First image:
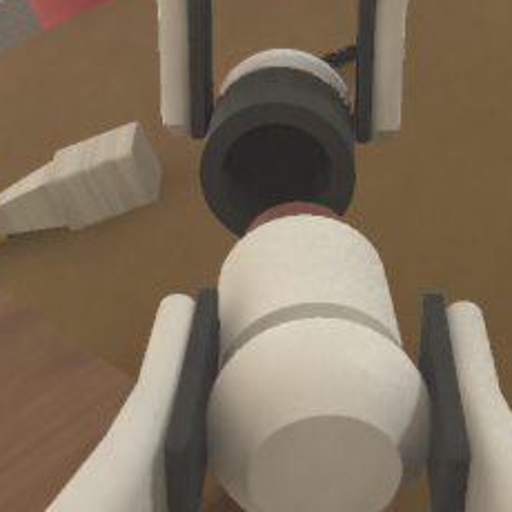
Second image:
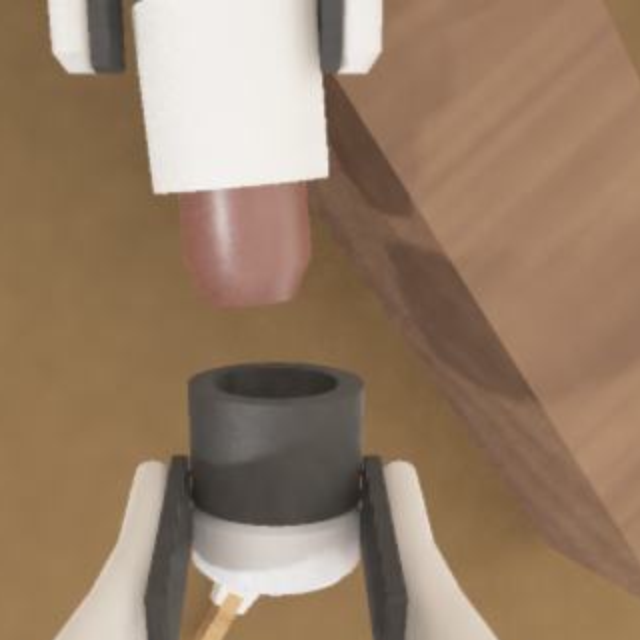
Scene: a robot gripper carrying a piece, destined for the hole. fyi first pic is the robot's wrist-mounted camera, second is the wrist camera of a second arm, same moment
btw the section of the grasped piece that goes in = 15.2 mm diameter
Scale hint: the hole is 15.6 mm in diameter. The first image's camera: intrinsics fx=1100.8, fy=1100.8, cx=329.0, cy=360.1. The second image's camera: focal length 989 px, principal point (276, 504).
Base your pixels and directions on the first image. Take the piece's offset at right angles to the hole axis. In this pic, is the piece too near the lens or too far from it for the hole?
Too far
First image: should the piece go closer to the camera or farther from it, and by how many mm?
closer to the camera, 4 mm
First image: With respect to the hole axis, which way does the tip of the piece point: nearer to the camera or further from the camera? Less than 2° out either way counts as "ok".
ok
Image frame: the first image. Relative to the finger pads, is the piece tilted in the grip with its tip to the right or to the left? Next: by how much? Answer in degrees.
left, 5°
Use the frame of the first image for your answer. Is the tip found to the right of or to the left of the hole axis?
right
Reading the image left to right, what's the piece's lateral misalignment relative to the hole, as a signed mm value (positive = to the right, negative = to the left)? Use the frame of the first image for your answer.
+3 mm
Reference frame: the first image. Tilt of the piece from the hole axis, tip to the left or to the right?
left
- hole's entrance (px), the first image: (277, 177)
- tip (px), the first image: (296, 237)
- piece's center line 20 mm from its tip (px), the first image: (305, 318)
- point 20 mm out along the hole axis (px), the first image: (270, 243)
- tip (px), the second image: (252, 300)
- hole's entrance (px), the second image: (275, 382)
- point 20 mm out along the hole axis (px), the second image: (275, 211)
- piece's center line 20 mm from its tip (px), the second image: (235, 126)
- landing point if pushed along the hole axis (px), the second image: (253, 373)
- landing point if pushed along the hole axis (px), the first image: (298, 207)
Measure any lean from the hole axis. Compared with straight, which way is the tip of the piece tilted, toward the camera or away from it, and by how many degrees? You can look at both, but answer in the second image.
Toward the camera, 2°
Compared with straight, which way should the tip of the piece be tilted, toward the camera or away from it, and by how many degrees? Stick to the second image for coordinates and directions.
Away from the camera, 2°
